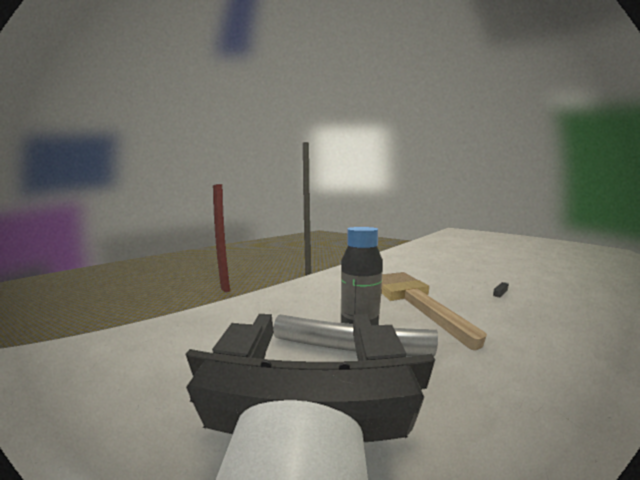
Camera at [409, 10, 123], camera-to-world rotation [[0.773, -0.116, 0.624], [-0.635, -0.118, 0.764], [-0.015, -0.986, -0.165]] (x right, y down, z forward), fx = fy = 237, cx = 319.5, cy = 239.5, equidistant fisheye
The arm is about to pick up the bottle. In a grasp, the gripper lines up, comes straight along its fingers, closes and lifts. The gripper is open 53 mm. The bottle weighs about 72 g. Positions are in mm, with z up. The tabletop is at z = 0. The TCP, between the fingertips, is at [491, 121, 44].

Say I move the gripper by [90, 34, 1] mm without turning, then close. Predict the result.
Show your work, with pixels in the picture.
Open fingertips: [337, 280] and [389, 279]
Their height above the table: 44 mm
Way in: clear.
The fingers overlap it by 30 mm from their tips.
Width at the pads: 38 mm
Once gripped, the pads press on it head-on.
Weight: about 72 g
Center of mass: [361, 284]
The pads can hold that.
Answer: It's held firmly, and lifts cleanly.

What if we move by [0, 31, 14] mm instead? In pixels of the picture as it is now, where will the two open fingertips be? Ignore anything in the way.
[252, 290] and [322, 291]

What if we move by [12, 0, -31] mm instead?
[291, 353] and [362, 353]
